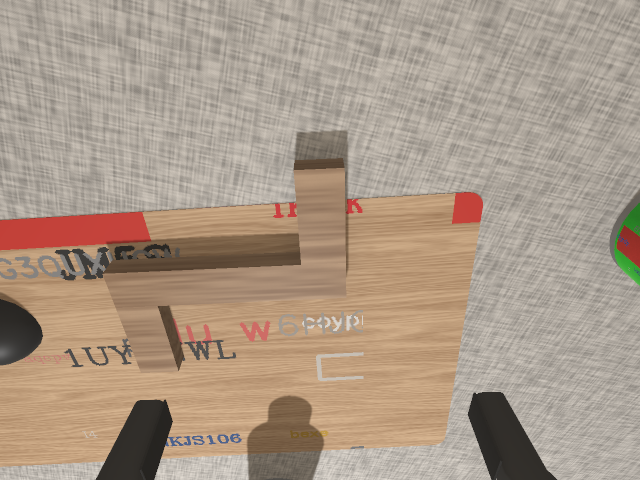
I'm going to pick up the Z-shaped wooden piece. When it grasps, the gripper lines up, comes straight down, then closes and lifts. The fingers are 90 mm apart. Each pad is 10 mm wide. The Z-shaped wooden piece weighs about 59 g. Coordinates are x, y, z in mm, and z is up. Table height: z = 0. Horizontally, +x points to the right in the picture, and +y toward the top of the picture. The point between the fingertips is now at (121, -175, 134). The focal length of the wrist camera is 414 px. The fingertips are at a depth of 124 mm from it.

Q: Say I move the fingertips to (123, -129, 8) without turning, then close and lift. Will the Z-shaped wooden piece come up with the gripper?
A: No.

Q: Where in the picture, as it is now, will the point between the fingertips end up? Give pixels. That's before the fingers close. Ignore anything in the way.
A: (318, 132)

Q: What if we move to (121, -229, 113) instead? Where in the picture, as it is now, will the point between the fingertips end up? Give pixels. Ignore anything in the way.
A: (319, 448)

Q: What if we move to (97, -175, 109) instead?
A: (249, 347)

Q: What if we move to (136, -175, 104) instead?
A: (359, 335)

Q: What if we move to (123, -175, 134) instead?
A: (326, 407)

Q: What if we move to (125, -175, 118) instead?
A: (330, 367)
